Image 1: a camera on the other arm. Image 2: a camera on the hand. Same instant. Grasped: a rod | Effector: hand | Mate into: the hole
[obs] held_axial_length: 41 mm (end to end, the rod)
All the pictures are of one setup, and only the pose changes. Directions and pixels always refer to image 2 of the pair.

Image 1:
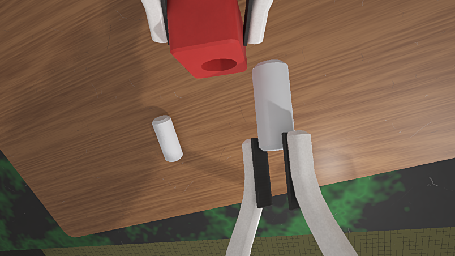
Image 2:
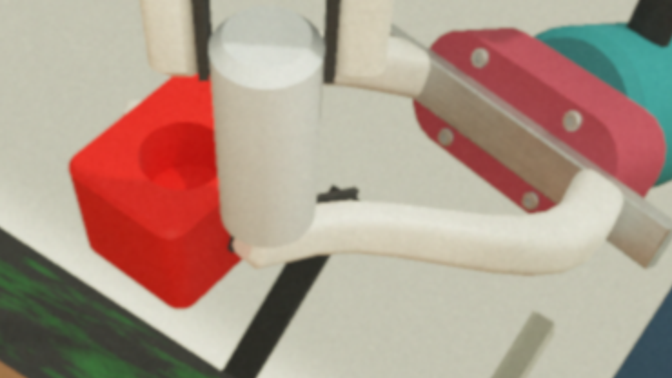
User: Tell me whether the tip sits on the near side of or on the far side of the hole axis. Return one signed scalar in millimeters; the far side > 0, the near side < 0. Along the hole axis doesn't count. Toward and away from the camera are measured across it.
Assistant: -18.5
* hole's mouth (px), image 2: (182, 155)
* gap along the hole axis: 2.5 mm

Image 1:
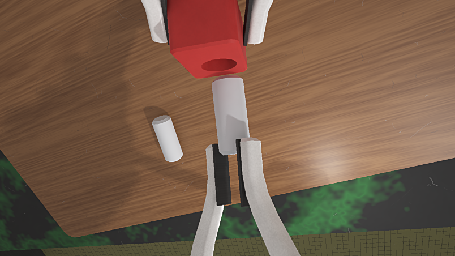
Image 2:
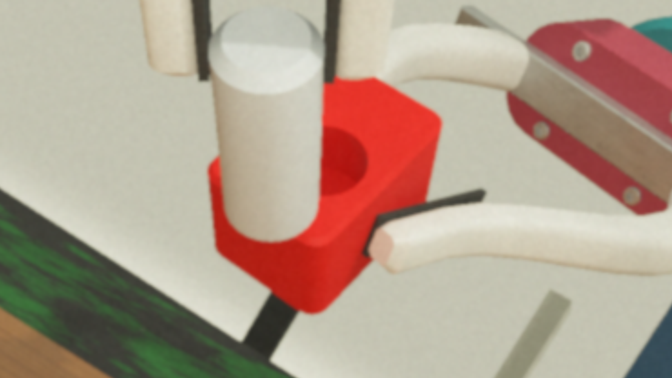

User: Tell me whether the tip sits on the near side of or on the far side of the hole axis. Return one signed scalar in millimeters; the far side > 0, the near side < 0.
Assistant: -13.4
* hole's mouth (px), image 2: (323, 160)
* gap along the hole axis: 1.9 mm

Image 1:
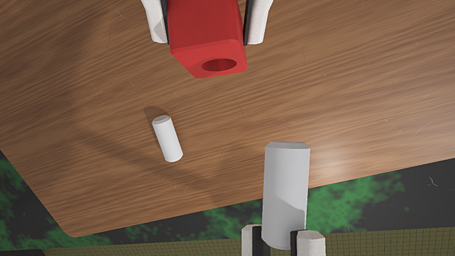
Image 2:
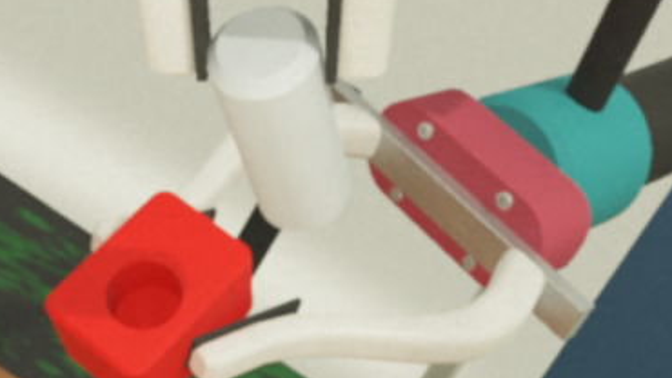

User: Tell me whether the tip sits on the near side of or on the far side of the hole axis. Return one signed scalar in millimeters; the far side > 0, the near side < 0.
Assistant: -5.8
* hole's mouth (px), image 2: (144, 294)
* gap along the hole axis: 41.7 mm

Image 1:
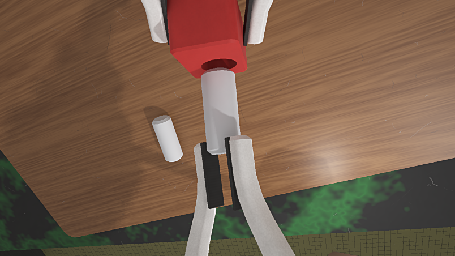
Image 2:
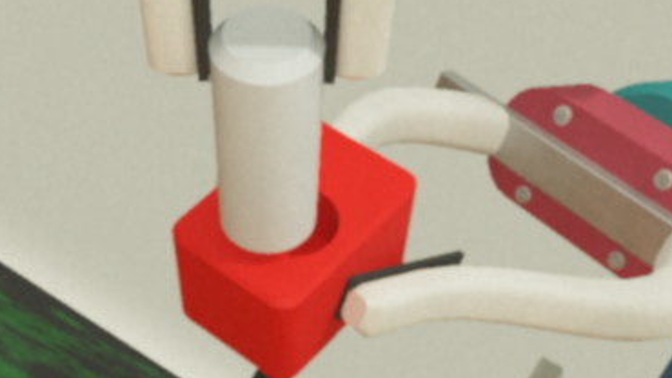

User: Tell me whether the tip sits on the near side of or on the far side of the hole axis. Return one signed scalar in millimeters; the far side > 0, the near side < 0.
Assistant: -2.4
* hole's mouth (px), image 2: (292, 219)
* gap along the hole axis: 1.6 mm
